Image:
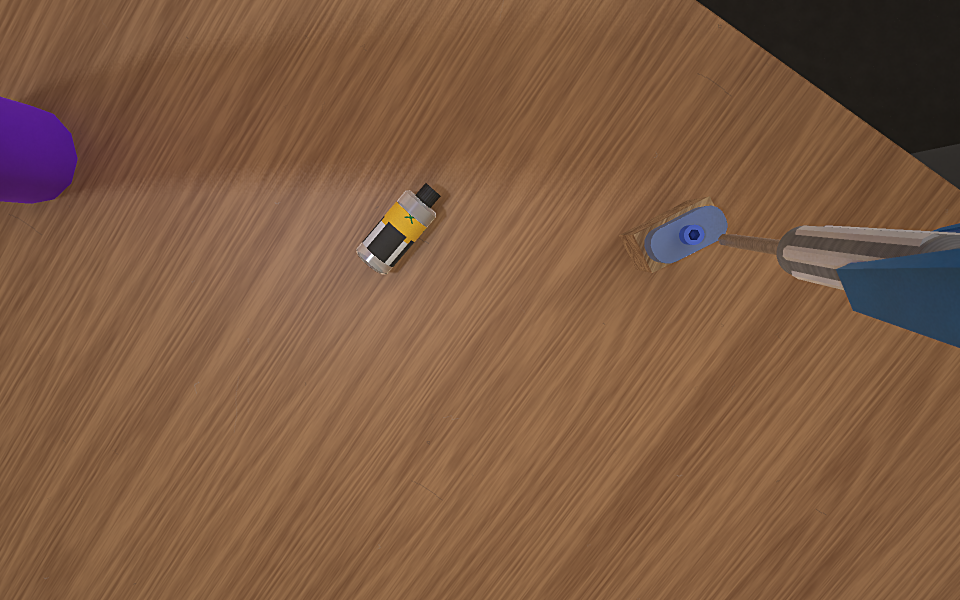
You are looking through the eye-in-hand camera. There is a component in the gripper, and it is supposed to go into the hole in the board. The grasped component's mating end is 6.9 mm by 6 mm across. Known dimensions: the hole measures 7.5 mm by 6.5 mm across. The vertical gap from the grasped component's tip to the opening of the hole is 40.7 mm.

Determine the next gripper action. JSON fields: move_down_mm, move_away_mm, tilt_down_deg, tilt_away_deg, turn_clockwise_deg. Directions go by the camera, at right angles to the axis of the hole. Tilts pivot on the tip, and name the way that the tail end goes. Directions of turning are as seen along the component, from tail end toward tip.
{"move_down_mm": -3.0, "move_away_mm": -1.4, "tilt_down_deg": -3, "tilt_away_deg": 0, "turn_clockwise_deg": -5}
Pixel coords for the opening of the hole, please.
(694, 234)
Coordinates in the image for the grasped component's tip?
(723, 239)
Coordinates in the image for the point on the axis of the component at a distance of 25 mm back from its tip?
(744, 242)
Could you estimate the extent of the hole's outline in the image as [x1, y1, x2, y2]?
[688, 229, 699, 240]
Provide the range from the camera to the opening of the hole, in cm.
36.0 cm
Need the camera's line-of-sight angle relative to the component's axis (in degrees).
23°
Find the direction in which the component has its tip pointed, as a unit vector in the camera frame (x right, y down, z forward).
[0.04, -0.18, 0.98]
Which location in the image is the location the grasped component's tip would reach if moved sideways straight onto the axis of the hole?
(721, 234)
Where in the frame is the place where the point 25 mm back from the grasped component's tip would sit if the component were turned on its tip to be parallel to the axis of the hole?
(744, 239)
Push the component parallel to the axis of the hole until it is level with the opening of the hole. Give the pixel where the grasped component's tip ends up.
(696, 239)
